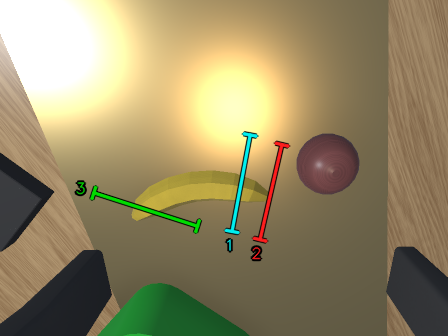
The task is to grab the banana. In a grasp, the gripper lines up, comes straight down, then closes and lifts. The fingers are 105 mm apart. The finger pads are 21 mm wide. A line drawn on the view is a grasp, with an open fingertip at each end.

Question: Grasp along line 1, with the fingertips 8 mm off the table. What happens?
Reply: It's held firmly, and lifts cleanly.
